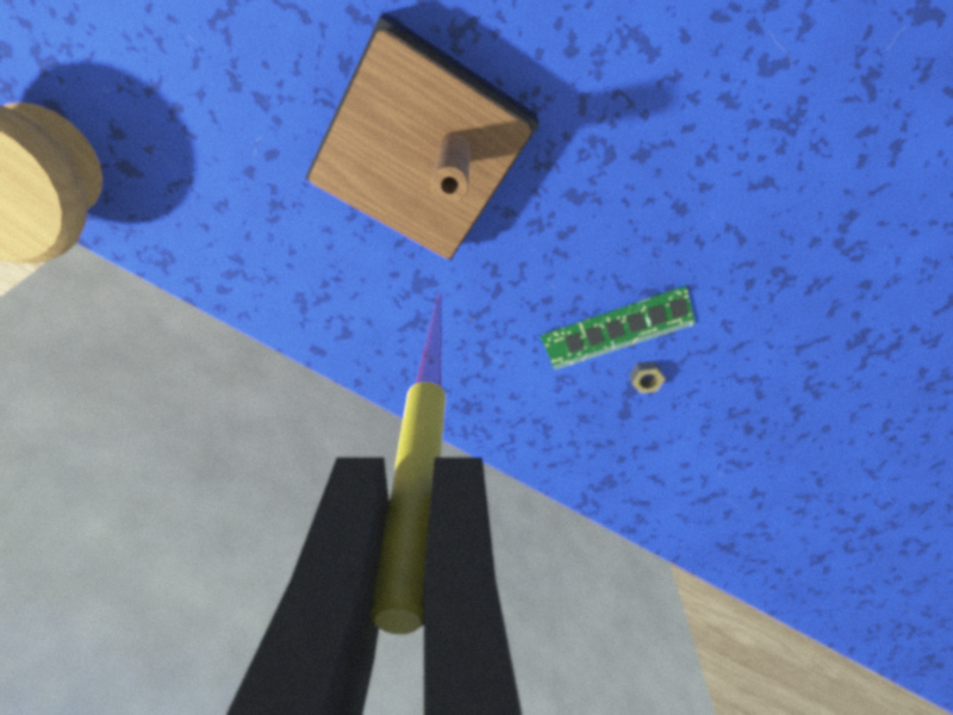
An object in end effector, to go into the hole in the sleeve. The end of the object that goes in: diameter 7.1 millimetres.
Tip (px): [440, 295]
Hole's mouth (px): [449, 185]
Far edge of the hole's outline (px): [448, 194]
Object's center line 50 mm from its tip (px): [427, 389]
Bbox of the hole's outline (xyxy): [440, 176, 458, 194]
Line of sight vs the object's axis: 30 degrees
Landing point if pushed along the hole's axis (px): [451, 202]
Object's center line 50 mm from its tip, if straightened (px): [429, 386]
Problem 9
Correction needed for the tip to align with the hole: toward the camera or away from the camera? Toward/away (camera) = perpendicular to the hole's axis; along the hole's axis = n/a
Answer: Toward
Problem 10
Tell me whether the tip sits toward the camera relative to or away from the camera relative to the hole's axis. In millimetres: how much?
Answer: Away, 7.7 mm
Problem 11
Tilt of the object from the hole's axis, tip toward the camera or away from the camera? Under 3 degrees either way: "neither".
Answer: neither
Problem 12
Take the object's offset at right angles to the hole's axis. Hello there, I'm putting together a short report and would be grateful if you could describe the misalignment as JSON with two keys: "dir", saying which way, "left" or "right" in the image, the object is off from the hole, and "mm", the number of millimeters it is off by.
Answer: {"dir": "right", "mm": 1.6}
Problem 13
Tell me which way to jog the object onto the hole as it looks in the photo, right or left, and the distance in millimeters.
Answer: Left, 1.6 millimeters
